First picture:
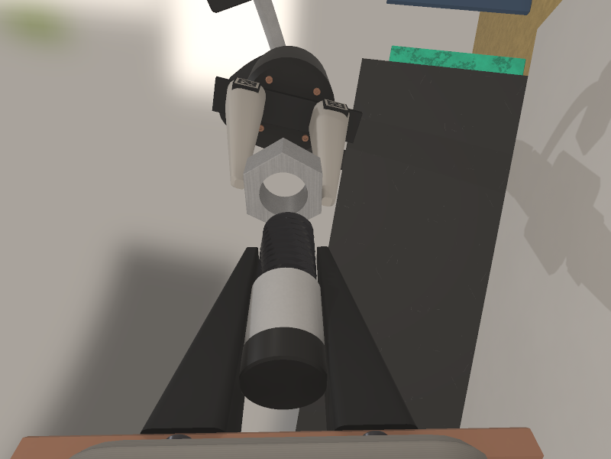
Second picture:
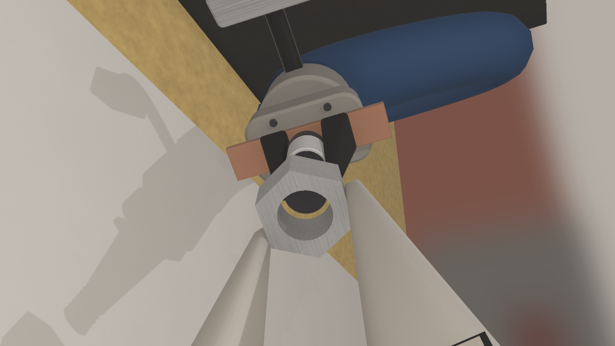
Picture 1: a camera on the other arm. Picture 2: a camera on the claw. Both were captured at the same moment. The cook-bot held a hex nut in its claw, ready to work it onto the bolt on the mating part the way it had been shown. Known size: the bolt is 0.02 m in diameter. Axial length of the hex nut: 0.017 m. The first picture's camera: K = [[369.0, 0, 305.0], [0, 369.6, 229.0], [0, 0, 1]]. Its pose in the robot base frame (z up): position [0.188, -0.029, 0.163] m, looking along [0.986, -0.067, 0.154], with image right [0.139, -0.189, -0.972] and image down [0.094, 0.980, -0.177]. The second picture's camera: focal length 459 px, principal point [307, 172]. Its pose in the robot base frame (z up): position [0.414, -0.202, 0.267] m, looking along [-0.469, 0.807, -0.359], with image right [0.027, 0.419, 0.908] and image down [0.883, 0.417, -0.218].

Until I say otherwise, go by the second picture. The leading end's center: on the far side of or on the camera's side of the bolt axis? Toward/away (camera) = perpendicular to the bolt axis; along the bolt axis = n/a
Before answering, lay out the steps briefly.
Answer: The second picture: leading end at [305, 196], bolt at [305, 194]
The first picture: leading end at [283, 194], bolt at [288, 232]
Let g be the gap along the axis, d the offset away from the second picture's camera, and s the offset to the right in the second picture
s ≈ -0.1 mm
In the second picture it looks 0.7 mm out along the axis: 0.4 g + 0.92 d = 0.7
In the first picture it looks 15.4 mm out along the axis: 0.58 g - 0.76 d - 0.3 s = 15.4
Solving: g = 17.5 mm, d = -6.9 mm
So: Camera's side
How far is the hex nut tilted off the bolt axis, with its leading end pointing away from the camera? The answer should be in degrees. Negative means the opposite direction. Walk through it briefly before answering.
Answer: If it were straight, the hex nut would be seen about 24° from end-on
It's seen about 25° from end-on
Its rear end leans 25 - 24 = 1° away from the camera, so its leading end points towards the camera
So: -1
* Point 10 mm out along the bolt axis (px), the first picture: [288, 218]
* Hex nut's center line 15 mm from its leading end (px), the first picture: [284, 179]
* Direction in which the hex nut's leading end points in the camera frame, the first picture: [0.03, 0.55, -0.83]
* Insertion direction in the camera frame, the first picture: [0.02, 0.57, -0.82]
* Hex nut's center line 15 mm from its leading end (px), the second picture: [305, 213]
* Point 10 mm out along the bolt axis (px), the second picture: [305, 203]
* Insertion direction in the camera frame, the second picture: [0.01, -0.35, 0.94]
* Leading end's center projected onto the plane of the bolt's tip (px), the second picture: [305, 179]
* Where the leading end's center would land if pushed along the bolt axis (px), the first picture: [282, 218]
